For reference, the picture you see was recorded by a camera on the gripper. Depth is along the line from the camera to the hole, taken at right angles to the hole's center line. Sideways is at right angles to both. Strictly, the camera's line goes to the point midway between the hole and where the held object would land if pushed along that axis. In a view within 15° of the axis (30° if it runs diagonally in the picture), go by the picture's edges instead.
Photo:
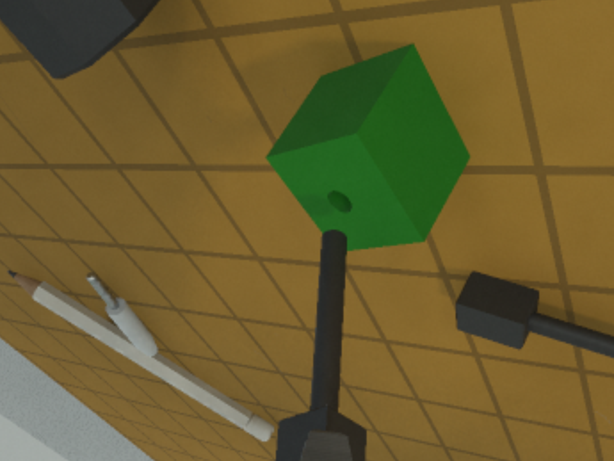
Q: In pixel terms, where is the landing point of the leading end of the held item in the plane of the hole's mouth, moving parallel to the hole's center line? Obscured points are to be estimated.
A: [352, 208]

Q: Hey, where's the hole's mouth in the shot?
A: [339, 201]

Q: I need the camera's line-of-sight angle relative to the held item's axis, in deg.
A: 50

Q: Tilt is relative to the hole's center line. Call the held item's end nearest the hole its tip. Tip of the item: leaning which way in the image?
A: Left

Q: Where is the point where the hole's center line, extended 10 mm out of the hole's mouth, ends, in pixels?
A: [315, 241]

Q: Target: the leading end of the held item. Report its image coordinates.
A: [334, 237]

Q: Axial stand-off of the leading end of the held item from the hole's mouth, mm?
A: 7.5 mm

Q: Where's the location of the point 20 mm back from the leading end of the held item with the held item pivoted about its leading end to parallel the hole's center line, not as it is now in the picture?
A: [283, 321]

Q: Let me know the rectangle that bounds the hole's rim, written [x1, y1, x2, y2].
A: [327, 190, 352, 212]

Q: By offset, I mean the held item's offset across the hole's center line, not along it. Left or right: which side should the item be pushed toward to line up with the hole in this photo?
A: left
